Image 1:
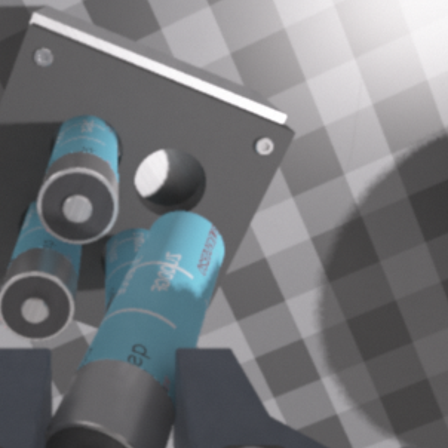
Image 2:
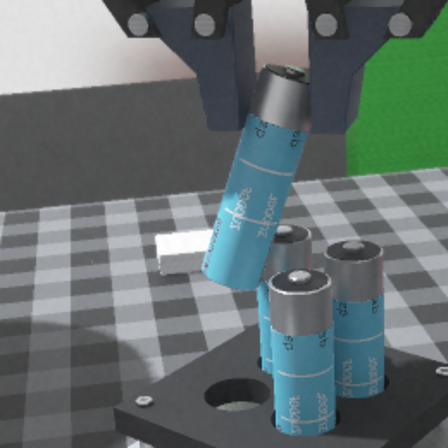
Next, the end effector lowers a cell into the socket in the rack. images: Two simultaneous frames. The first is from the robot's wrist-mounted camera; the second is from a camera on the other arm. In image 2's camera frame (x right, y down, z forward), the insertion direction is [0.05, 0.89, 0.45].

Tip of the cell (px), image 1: (185,244)
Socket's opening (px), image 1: (170,183)
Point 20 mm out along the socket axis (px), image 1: (179,215)
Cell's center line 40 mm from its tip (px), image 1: (120,406)
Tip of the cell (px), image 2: (230,278)
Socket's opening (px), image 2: (237,393)
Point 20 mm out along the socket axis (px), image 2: (232,321)
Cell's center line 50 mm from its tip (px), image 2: (293,74)
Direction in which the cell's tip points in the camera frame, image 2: [-0.30, 0.88, 0.38]
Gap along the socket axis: 31.0 mm
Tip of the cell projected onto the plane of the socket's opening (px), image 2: (238,391)
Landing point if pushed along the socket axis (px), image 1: (170,188)
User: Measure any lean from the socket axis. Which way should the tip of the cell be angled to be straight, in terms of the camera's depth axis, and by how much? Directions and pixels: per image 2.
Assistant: Away from the camera, 2°
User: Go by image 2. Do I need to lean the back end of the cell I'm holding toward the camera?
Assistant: Yes.
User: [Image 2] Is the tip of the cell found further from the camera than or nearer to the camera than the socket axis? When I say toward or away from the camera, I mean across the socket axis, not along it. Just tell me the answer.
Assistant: Further
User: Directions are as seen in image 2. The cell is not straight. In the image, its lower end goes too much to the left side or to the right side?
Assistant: left
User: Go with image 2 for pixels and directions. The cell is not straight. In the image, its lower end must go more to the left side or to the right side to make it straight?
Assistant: right
